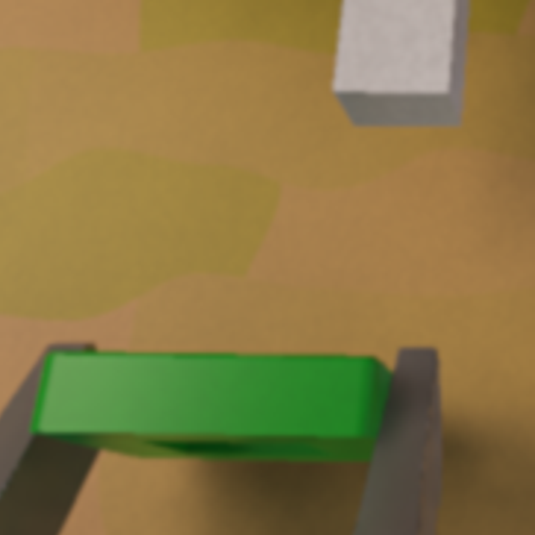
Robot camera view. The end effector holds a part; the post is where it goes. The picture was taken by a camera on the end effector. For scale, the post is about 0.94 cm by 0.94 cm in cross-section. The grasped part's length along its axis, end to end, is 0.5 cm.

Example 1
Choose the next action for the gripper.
Shift the part 10 mm to the right and 14 mm nearer to the camera. Then slide it straight on.
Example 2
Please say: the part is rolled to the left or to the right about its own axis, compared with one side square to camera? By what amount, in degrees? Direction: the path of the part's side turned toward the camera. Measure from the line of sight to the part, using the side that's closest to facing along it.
Left, 15 deg
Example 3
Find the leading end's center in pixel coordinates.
(251, 375)
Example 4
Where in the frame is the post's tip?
(399, 109)
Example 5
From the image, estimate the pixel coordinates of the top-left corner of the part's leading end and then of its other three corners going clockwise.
(41, 350), (378, 354), (424, 395), (148, 391)
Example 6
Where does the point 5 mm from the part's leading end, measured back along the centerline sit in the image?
(242, 442)
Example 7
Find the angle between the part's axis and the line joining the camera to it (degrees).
84 deg
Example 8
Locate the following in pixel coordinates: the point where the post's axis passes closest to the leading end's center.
(377, 357)
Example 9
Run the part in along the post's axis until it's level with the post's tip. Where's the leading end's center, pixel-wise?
(282, 146)
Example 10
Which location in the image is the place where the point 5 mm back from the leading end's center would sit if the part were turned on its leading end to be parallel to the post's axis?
(242, 442)
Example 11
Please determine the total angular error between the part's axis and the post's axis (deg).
0 deg
